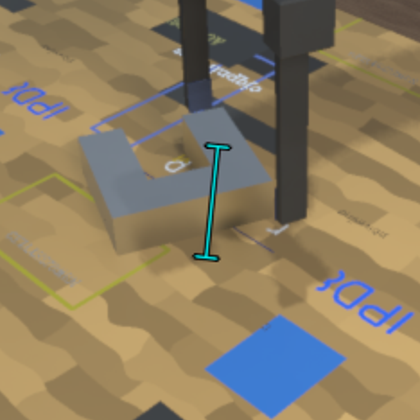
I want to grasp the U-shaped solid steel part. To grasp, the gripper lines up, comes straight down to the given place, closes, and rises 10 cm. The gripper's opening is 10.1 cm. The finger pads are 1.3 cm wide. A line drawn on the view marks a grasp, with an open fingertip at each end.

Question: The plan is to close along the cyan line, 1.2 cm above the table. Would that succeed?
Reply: No
